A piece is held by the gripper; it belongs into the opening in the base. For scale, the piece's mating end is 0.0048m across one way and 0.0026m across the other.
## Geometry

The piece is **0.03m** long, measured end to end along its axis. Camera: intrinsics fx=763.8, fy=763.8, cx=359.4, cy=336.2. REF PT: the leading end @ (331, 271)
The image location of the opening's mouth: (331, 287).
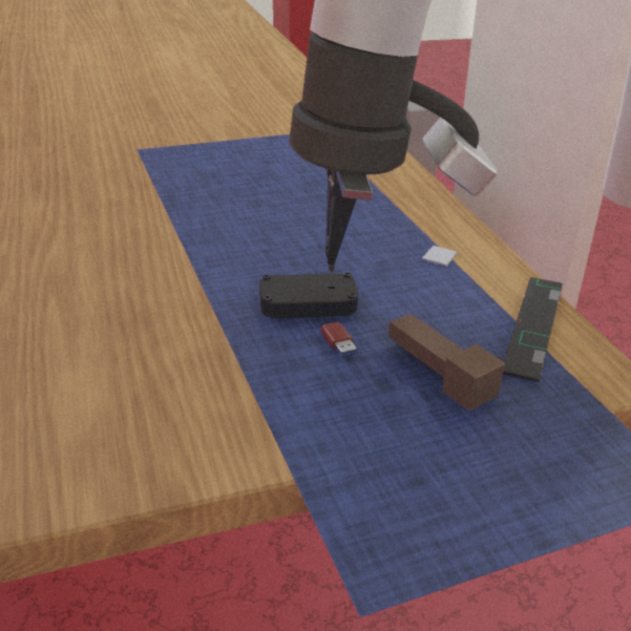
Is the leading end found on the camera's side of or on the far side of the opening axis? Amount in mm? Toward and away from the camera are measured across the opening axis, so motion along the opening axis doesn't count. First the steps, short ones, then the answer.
Leading end at (331, 271), opening at (331, 287)
Gap along the axis ≈ 10.6 mm
Pushed straight in, it lands at (331, 283)
Its miss has a component of 4.4 px away from the camera
Scale that way ≈ 0.64 px/mm
Offset = 4.4 / 0.64 = 6.9 mm
Answer: 6.9 mm to the far side

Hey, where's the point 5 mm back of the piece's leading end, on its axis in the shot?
(331, 266)

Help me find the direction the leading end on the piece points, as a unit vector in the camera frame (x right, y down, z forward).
[-0.04, 0.80, 0.60]

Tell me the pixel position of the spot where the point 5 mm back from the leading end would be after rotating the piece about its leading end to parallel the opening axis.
(331, 266)
